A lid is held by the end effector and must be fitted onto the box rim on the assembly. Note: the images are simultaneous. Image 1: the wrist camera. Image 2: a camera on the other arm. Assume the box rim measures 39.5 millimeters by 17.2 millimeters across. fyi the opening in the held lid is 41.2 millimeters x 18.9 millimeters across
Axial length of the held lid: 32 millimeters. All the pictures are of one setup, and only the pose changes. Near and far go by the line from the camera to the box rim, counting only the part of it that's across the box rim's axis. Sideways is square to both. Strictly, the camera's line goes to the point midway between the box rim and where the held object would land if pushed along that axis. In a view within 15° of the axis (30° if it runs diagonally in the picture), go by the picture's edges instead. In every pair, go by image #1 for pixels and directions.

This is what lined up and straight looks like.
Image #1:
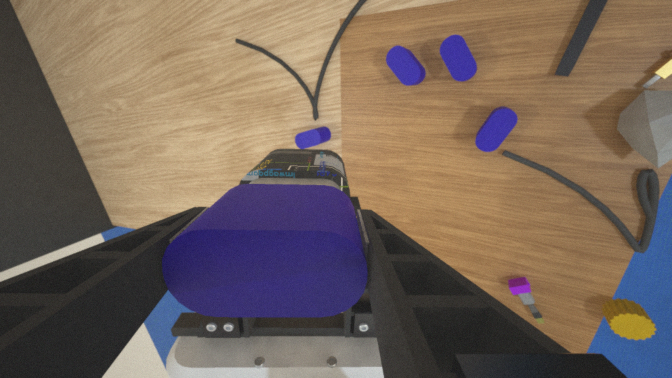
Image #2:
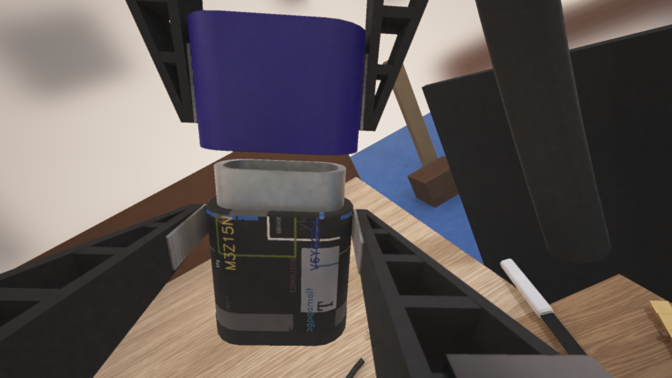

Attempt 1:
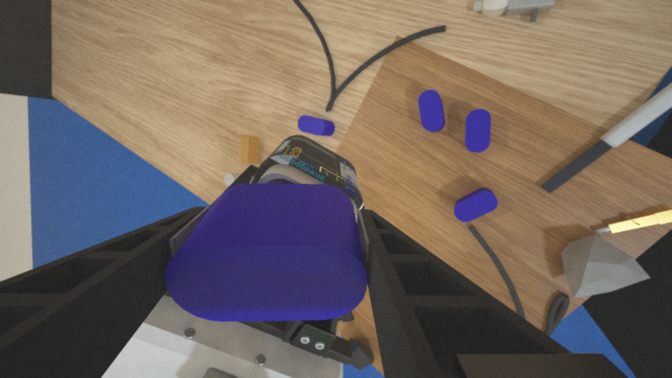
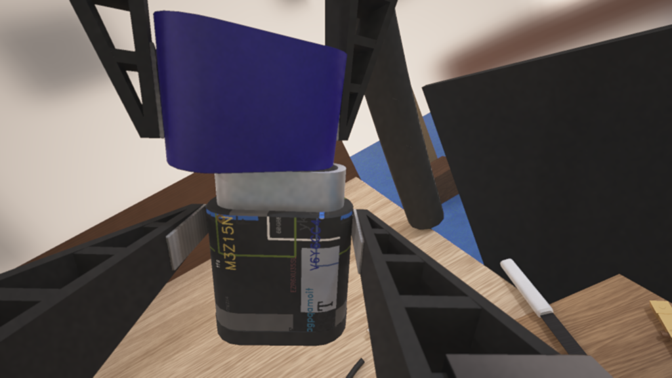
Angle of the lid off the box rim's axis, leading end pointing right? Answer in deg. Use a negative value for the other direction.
-4

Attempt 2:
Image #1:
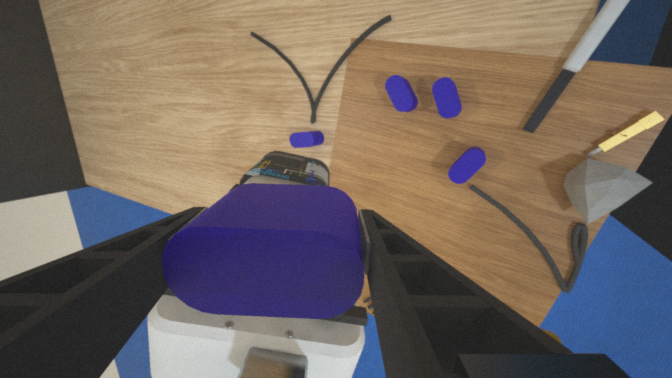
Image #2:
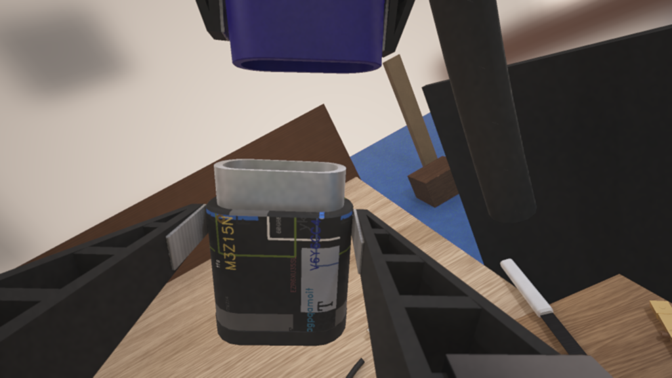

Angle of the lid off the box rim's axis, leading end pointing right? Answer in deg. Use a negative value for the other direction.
3

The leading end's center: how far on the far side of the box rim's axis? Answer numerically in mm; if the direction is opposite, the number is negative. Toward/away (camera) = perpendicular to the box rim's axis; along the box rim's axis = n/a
-11.0

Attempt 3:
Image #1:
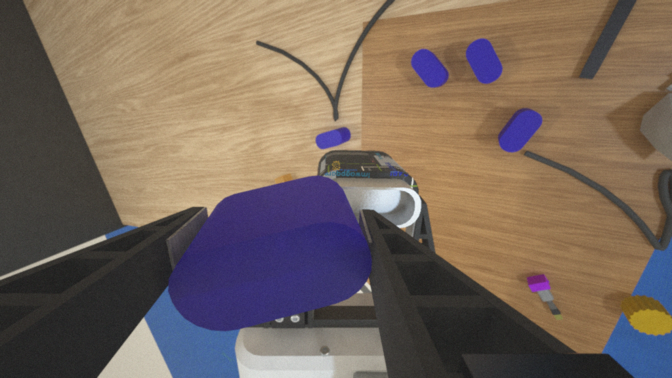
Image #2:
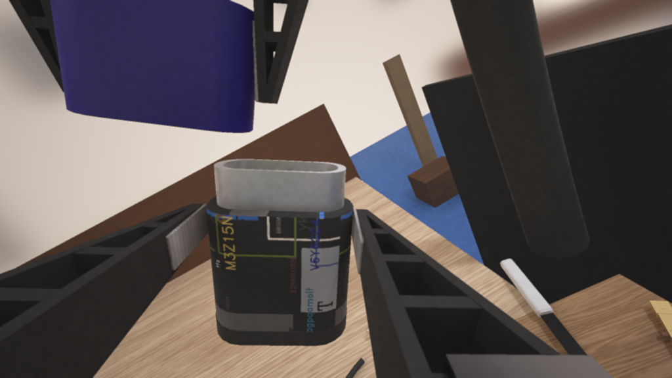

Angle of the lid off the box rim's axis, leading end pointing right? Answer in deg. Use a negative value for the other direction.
-7

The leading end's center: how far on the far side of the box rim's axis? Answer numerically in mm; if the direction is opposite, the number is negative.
-2.4

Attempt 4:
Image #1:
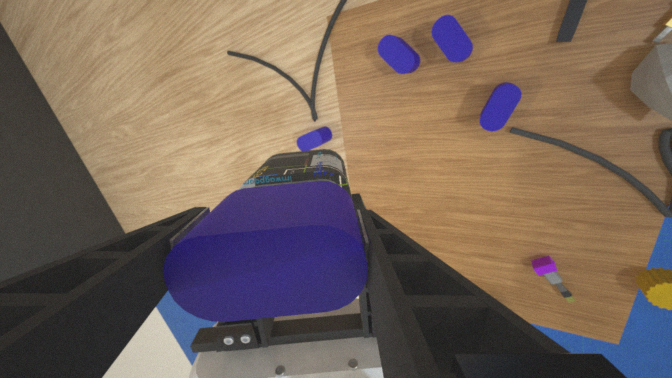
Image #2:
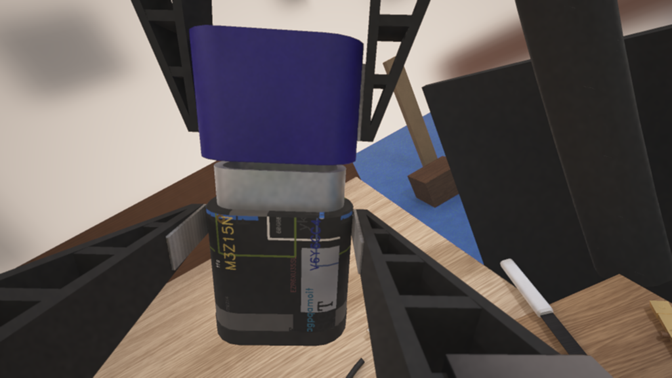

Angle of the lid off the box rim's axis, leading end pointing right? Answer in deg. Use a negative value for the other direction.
0

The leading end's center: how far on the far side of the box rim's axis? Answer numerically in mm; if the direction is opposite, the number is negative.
-0.5
